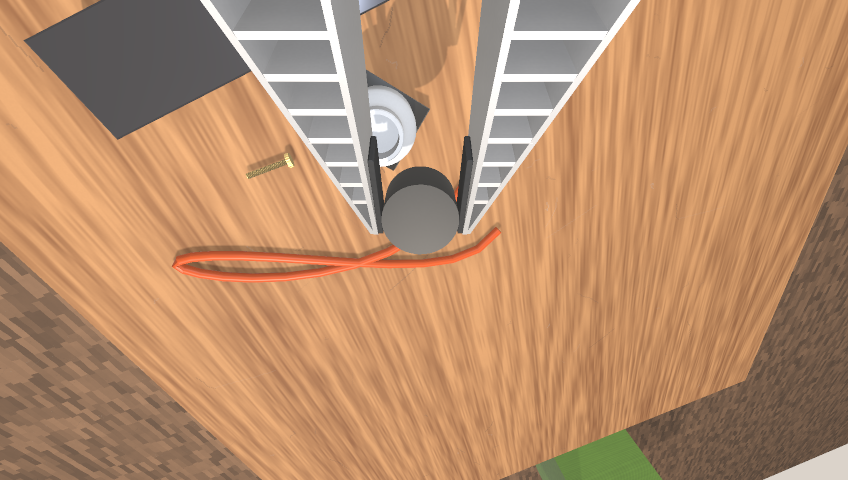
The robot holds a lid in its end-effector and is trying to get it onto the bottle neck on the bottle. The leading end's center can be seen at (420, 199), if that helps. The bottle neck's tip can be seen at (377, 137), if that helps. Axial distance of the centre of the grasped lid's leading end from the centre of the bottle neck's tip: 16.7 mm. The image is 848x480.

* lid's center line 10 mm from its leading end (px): (420, 210)
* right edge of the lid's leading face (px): (454, 199)
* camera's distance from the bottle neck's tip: 15.9 cm
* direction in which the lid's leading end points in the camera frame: [0.00, -0.49, 0.87]
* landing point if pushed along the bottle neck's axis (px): (417, 185)
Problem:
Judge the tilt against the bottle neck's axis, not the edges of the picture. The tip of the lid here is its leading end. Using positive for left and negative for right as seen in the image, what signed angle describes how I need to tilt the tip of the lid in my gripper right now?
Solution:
4°
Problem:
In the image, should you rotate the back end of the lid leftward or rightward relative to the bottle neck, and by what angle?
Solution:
Rightward, 4°
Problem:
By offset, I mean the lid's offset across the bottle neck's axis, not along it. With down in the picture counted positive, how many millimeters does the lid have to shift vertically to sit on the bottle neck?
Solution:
-21 mm
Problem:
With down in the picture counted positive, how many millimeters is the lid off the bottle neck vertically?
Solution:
21 mm
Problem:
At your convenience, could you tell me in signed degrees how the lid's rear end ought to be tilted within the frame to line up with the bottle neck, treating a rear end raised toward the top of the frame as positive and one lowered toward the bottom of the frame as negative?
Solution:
+3°
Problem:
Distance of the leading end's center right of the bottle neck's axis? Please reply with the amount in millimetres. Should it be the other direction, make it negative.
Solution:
+16
